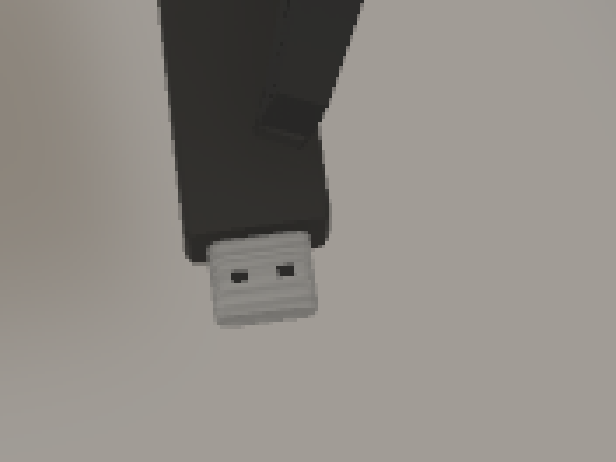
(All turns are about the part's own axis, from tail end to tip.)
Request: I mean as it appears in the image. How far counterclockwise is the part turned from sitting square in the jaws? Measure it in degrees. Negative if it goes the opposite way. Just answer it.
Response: 17
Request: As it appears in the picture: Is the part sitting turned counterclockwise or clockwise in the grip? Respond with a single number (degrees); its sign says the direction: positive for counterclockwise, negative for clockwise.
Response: 17
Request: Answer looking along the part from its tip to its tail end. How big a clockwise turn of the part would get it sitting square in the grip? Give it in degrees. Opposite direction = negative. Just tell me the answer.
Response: 17
